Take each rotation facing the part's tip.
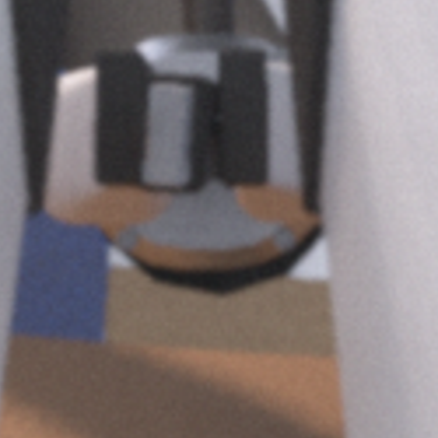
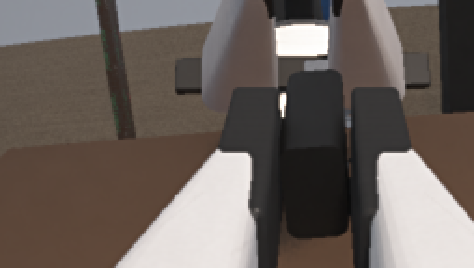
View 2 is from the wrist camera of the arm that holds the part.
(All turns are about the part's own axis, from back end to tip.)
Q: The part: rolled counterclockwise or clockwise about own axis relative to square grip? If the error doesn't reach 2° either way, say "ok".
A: Clockwise
